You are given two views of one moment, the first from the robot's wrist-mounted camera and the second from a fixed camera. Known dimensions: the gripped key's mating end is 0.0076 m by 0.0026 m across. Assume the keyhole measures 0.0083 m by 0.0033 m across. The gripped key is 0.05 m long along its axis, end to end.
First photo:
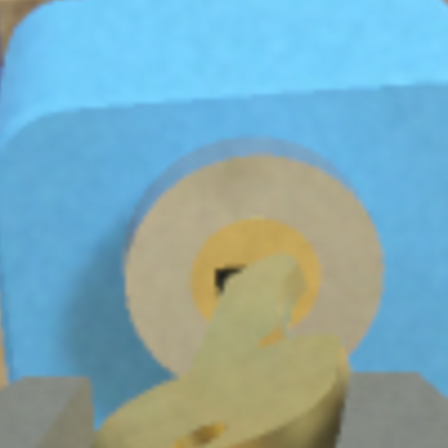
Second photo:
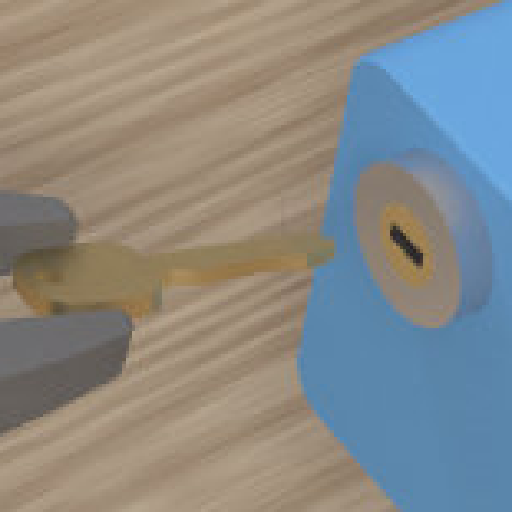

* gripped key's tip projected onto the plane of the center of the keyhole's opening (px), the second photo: (415, 214)
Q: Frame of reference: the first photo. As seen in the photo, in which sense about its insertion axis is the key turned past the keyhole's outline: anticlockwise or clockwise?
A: anticlockwise
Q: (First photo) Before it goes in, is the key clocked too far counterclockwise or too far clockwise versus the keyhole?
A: counterclockwise
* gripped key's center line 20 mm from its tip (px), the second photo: (211, 265)
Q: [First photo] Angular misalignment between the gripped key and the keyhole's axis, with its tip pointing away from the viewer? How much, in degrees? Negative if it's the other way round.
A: 8
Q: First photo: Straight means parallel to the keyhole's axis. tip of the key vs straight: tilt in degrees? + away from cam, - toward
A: +8°
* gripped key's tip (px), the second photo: (332, 248)
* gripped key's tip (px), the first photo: (273, 268)
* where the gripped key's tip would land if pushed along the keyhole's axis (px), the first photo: (257, 213)
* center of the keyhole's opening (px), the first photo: (255, 279)
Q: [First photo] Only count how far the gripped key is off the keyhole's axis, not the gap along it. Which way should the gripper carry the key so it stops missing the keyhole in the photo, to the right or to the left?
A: It should carry it to the left.
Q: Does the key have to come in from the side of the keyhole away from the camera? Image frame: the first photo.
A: No
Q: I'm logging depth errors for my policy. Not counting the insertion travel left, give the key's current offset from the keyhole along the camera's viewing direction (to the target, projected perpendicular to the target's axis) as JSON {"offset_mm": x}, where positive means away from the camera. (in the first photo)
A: {"offset_mm": -7}
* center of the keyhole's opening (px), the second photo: (406, 245)
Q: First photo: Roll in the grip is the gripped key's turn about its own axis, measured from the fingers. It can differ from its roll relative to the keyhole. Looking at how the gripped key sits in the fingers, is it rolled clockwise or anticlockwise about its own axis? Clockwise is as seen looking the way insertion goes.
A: anticlockwise
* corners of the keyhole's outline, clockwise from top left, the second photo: (392, 220), (424, 255), (420, 270), (389, 235)
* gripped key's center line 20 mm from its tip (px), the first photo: (250, 337)
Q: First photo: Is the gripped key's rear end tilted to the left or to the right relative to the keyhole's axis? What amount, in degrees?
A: 10 degrees left
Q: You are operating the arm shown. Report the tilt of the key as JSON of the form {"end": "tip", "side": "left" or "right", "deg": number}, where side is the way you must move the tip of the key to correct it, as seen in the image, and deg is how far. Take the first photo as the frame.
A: {"end": "tip", "side": "left", "deg": 10}
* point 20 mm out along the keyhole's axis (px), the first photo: (277, 359)
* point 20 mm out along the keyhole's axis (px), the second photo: (299, 289)
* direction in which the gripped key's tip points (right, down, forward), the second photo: [0.91, -0.15, 0.39]
